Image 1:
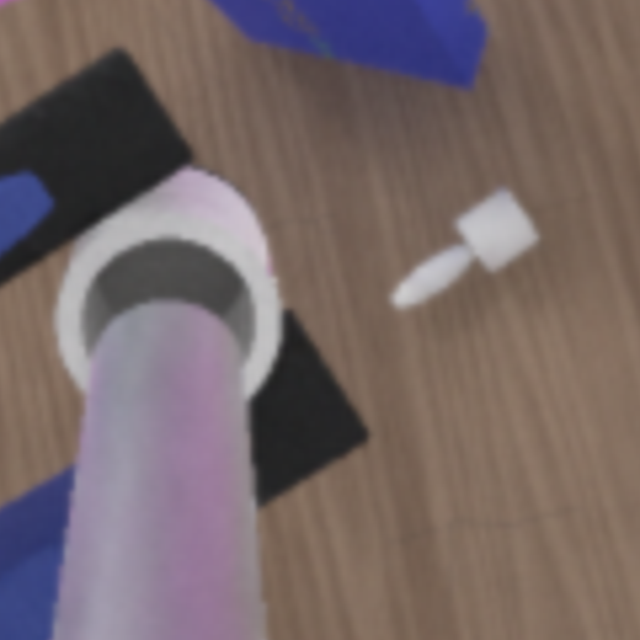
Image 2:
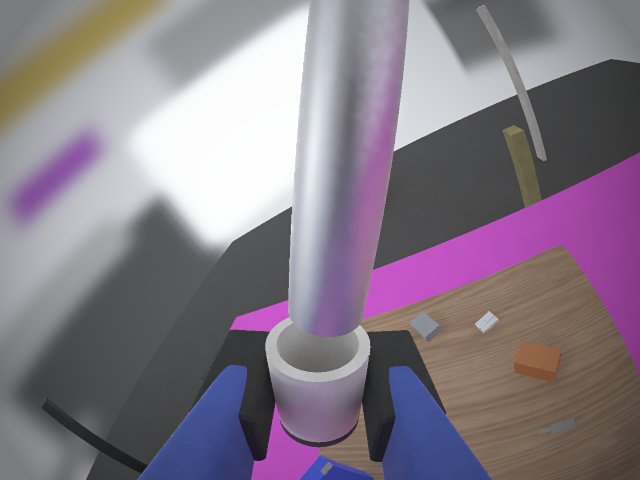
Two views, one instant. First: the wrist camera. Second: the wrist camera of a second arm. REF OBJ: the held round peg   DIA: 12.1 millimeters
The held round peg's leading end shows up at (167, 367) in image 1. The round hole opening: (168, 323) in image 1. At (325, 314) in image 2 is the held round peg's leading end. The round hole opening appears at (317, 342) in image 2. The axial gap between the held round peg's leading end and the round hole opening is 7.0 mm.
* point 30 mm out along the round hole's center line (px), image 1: (164, 458)
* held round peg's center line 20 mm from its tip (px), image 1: (163, 492)
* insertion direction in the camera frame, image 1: [0.04, -0.31, 0.95]
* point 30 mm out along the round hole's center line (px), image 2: (315, 167)
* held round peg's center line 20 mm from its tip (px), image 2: (339, 192)
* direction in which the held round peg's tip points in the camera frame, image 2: [-0.09, 0.90, 0.43]
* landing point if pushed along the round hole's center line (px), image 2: (325, 345)
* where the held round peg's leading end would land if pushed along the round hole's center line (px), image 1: (168, 341)

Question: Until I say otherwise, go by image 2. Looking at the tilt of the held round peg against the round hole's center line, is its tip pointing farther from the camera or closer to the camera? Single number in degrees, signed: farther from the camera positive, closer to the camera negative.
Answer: 4

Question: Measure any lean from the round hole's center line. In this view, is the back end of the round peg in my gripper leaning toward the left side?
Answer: No

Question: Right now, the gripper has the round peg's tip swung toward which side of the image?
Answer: Left

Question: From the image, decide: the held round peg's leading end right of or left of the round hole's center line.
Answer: right

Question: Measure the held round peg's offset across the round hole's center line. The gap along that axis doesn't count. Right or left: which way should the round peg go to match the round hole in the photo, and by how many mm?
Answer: Left, 1.3 mm
